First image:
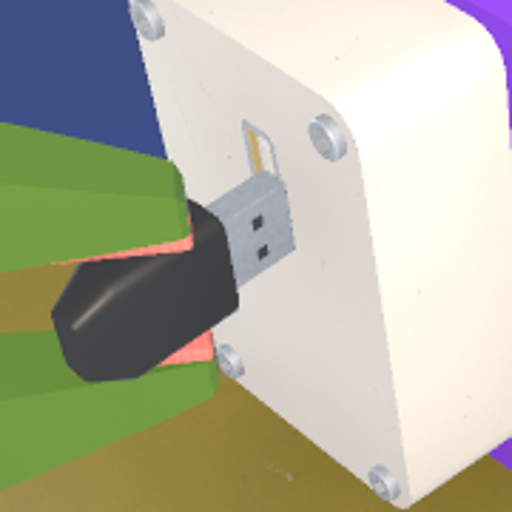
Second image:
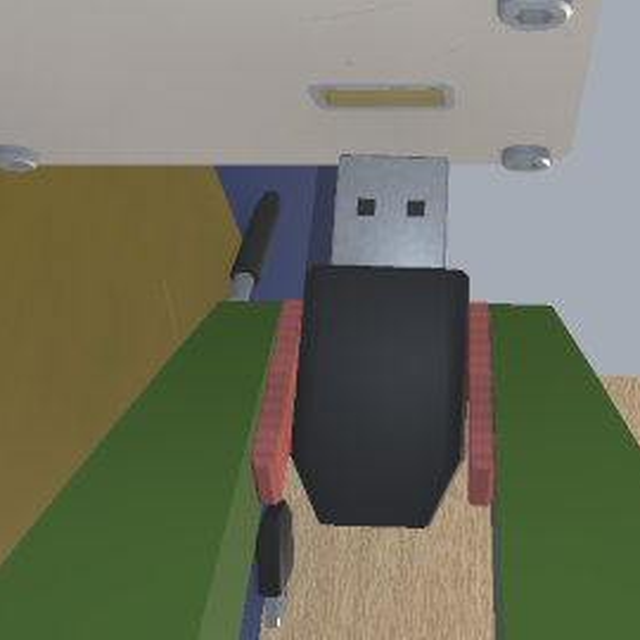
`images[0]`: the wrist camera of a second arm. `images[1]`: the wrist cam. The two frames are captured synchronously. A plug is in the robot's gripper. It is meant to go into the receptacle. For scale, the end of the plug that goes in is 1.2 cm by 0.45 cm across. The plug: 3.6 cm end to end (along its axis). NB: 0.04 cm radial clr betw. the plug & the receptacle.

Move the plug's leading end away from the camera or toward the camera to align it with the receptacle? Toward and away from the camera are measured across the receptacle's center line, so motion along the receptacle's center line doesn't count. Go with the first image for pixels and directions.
Away
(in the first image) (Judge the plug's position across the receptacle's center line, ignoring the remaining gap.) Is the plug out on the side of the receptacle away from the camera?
No
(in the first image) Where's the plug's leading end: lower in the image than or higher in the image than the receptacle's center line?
Lower
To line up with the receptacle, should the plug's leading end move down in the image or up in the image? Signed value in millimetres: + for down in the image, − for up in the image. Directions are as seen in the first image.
-5.4
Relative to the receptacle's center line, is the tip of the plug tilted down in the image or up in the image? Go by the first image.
Up
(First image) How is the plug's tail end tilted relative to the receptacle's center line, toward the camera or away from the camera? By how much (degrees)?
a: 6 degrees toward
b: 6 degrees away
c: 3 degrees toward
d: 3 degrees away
c
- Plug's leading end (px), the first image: (280, 209)
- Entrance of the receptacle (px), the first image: (264, 171)
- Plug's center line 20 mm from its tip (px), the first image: (167, 284)
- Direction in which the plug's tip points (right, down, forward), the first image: [0.66, -0.59, 0.47]
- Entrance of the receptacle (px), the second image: (382, 97)
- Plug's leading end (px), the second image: (395, 160)
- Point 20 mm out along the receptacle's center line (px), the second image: (371, 294)
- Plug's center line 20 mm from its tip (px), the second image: (384, 349)
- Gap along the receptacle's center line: 4.0 mm
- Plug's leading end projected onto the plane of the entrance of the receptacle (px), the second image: (396, 126)
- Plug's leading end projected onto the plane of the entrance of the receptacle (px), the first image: (303, 196)
